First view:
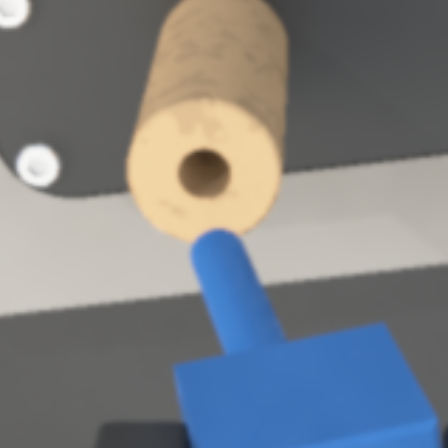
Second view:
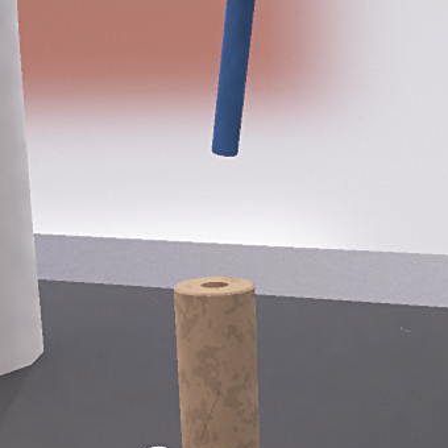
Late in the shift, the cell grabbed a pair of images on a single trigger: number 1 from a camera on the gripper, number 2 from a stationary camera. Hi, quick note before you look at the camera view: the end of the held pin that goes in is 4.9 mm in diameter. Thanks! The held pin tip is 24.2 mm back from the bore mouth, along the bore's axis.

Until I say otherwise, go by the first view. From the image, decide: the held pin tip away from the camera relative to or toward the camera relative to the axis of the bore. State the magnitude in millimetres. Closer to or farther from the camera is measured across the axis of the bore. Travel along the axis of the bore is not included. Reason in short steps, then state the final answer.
The first view: tip at x=217, y=253, bore at x=204, y=173
The second view: tip at x=224, y=153, bore at x=214, y=284
Let g be the gap along the axis, d the offset away from the first view's camera, and s the offset to the right in the first view
s ≈ 2.2 mm
In the first view it looks 6.6 mm out along the axis: 0.35 g + 0.94 d - 0.01 s = 6.6
In the second view it looks 23.6 mm out along the axis: 0.98 g - 0.13 d - 0.17 s = 23.6
Solving: g = 24.2 mm, d = -2.0 mm
So: Toward, 2.0 mm
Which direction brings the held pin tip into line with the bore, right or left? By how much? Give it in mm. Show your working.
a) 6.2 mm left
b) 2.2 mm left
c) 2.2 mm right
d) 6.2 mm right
Tip at x=217, y=253, bore at x=204, y=173
Gap along the axis ≈ 24.2 mm
Pushed straight in, it lands at x=228, y=159
Its miss has a component of 22.1 px right
Scale that way ≈ 10.16 px/mm
Offset = 22.1 / 10.16 = 2.2 mm
So: b
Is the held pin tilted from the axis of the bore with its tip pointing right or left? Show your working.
Tip at x=217, y=253
30 mm back along its center line: x=280, y=407
If it were straight, that would be at x=198, y=409
The difference has a component of 81.5 px right
At about 13.63 px/mm, that's 81.5 / 13.63 = 6.0 mm
Its back end leans asin(6.0 / 30) = 12° that way, so its tip points left
So: Left
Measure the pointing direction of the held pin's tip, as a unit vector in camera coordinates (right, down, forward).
[-0.20, -0.37, 0.91]
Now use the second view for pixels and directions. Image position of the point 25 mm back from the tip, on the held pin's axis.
x=239, y=9
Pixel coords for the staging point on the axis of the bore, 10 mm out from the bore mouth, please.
x=212, y=231
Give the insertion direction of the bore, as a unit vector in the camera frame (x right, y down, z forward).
[0.02, 0.95, 0.30]
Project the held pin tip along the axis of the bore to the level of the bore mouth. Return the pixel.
x=229, y=285
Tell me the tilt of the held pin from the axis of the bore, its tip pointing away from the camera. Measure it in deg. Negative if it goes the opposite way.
+8
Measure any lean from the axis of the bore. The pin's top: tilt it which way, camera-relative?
Away from the camera.
